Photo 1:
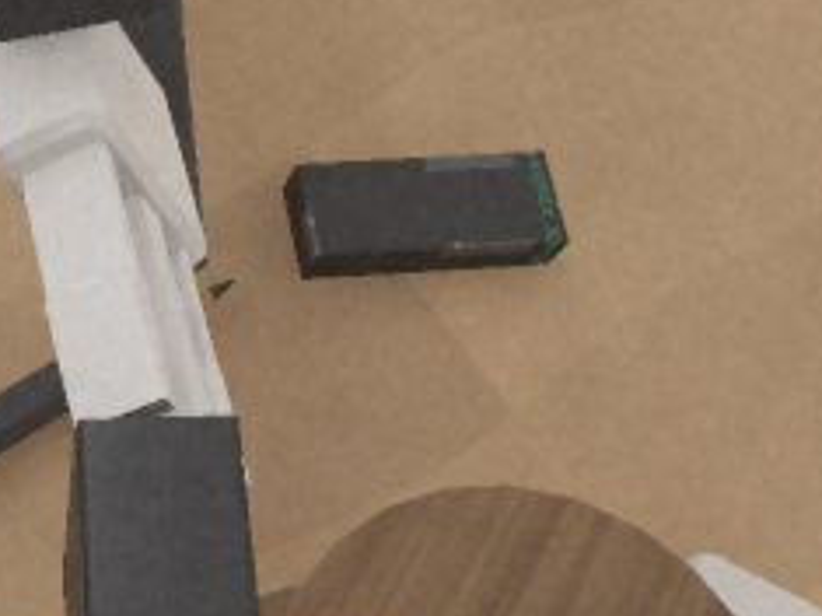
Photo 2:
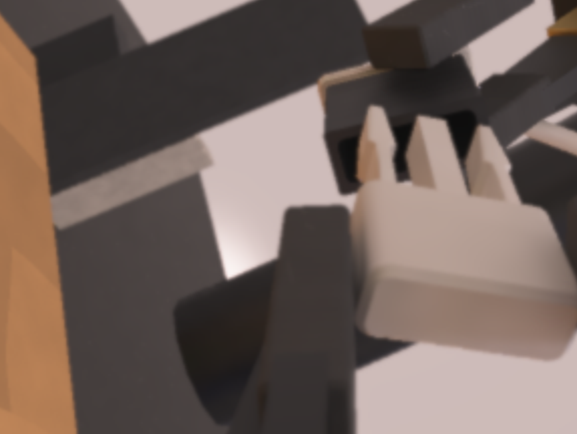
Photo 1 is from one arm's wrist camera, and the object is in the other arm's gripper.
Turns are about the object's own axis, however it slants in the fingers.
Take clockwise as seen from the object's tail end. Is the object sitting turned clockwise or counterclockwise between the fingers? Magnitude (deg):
15° clockwise
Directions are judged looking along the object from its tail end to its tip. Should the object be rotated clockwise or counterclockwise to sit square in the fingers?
counterclockwise
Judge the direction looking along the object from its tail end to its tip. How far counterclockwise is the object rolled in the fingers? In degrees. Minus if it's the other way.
-15
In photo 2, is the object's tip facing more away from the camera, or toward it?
away
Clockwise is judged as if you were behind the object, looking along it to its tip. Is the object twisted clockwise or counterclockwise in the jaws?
clockwise
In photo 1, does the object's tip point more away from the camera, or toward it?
toward
